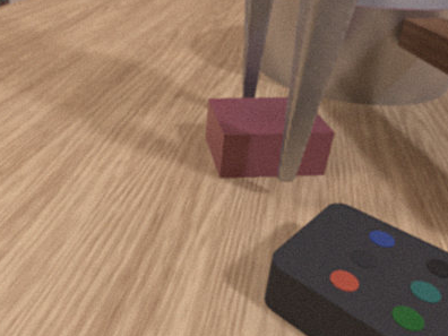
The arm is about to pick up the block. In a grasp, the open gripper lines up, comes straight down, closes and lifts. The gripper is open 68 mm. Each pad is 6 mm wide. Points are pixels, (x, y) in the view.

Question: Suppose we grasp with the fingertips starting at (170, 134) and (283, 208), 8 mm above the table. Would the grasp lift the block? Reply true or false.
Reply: false
